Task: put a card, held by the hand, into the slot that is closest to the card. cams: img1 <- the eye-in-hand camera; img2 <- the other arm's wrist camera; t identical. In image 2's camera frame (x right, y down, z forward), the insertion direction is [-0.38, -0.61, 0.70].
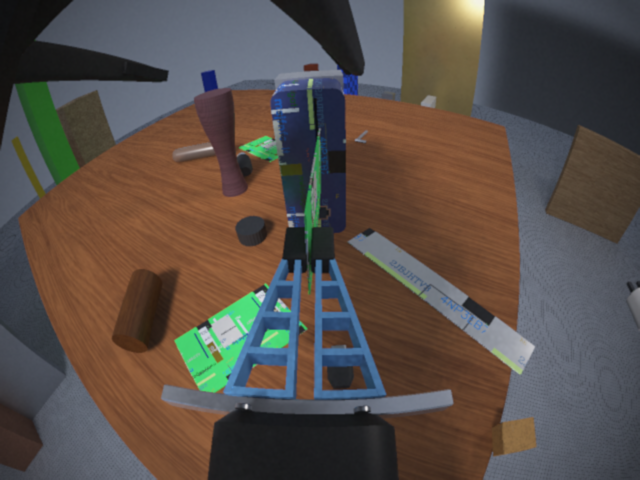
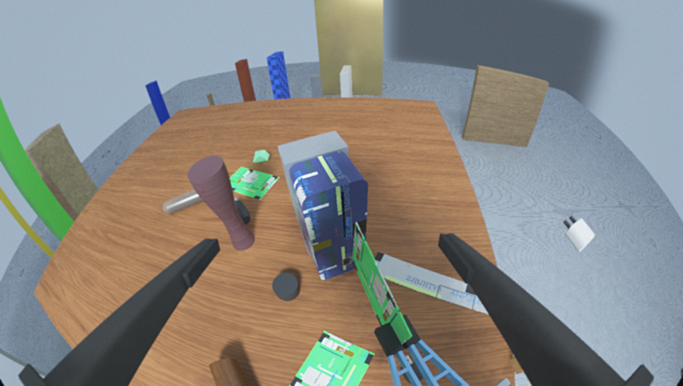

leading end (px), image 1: (319, 164)
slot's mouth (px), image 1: (317, 135)
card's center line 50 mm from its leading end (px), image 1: (313, 210)
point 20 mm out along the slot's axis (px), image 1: (316, 147)
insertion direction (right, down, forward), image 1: [0.00, -0.69, 0.73]
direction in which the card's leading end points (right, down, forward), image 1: [0.06, -0.70, 0.71]
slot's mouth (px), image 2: (344, 217)
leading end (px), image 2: (354, 243)
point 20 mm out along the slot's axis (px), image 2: (354, 236)
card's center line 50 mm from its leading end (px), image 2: (379, 299)
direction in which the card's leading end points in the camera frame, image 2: [-0.32, -0.65, 0.69]
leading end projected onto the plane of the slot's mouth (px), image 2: (346, 228)
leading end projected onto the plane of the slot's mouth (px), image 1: (319, 154)
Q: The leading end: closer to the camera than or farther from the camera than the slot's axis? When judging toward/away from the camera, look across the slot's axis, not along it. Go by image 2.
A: farther
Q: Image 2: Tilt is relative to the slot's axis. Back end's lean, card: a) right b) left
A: b
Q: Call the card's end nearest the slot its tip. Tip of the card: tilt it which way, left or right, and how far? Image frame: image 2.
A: 4° to the left
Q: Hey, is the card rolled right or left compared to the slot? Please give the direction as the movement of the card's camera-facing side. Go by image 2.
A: right
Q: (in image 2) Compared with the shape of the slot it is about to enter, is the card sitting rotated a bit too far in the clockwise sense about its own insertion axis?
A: Yes
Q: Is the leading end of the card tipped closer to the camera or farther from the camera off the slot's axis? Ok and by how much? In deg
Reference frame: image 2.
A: 0°
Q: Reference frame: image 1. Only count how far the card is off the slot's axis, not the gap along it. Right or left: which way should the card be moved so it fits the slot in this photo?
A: left
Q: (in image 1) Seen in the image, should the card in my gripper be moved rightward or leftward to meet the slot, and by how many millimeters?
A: Leftward, 2 mm
